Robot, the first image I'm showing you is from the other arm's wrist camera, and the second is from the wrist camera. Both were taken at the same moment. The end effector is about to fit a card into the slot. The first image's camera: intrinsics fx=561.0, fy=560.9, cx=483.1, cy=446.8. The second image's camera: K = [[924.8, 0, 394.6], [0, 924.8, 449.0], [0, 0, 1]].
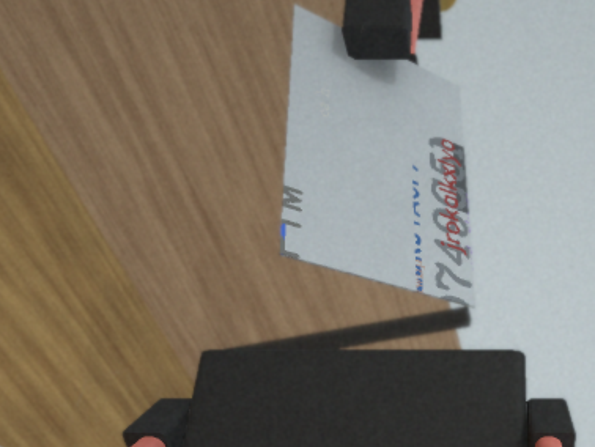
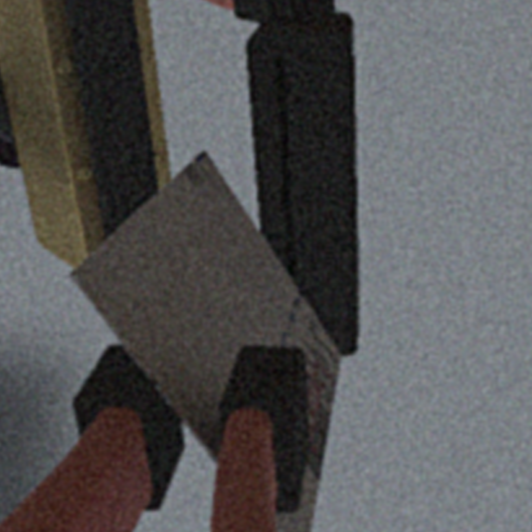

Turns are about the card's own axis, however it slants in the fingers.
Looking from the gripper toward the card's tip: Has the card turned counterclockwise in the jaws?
yes
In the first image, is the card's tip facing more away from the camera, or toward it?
toward
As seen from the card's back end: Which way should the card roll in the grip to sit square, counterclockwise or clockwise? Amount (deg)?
clockwise, 31°
